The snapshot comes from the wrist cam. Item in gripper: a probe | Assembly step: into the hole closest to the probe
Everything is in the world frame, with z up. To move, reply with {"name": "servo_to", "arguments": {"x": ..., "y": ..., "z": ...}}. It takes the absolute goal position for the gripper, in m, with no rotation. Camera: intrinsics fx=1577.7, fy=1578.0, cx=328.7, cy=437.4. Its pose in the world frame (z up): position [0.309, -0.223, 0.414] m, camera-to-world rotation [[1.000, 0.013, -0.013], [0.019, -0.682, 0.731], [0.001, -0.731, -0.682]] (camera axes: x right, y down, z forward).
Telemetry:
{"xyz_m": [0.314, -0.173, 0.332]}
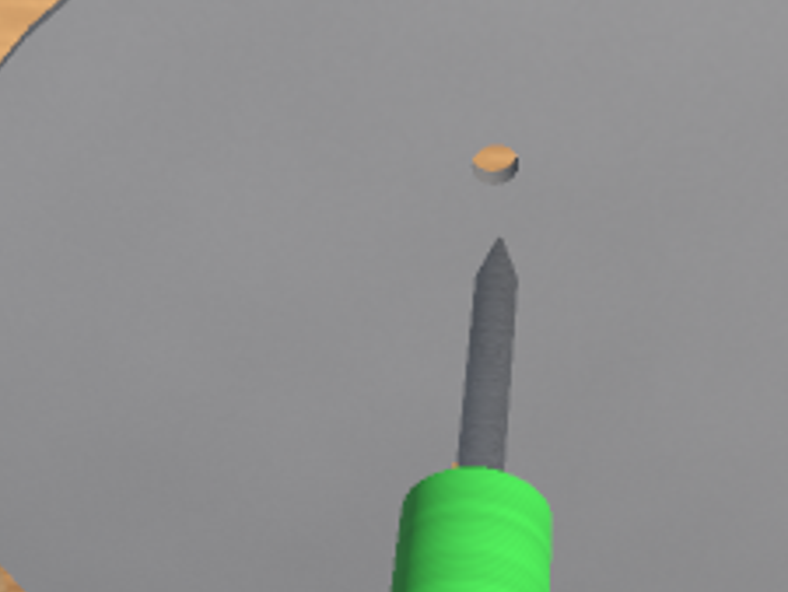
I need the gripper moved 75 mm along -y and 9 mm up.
{"name": "servo_to", "arguments": {"x": 0.314, "y": -0.248, "z": 0.341}}

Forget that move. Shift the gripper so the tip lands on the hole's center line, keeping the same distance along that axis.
{"name": "servo_to", "arguments": {"x": 0.314, "y": -0.173, "z": 0.334}}
